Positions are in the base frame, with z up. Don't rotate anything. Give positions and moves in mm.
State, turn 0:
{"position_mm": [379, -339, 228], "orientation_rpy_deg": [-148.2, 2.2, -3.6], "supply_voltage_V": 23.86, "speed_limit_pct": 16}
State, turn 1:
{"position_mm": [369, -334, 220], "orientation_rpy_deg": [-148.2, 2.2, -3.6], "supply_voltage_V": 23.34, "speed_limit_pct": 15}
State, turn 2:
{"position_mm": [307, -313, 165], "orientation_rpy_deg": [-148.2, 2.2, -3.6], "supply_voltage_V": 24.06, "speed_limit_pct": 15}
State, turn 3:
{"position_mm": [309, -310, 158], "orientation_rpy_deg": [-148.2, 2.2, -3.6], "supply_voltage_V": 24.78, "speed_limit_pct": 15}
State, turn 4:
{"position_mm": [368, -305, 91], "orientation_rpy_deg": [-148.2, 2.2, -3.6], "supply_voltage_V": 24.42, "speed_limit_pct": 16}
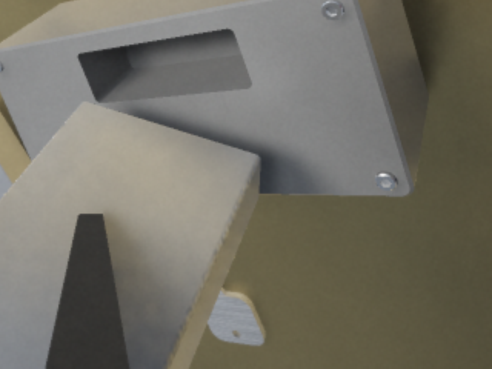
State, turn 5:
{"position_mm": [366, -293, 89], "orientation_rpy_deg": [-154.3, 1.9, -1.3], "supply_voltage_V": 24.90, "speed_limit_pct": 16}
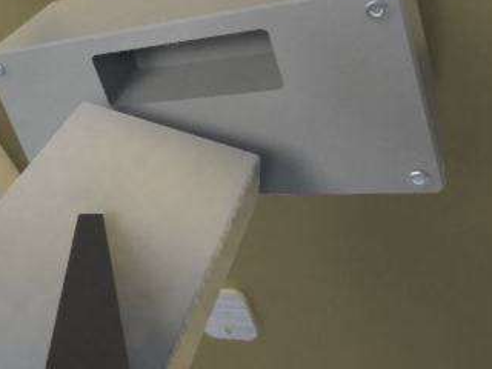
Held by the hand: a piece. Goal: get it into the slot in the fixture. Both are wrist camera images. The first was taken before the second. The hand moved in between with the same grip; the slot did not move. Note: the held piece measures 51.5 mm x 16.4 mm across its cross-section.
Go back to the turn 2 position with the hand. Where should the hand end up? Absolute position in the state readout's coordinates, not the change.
[307, -313, 165]

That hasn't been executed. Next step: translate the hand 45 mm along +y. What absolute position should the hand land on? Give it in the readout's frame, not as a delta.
[366, -248, 89]
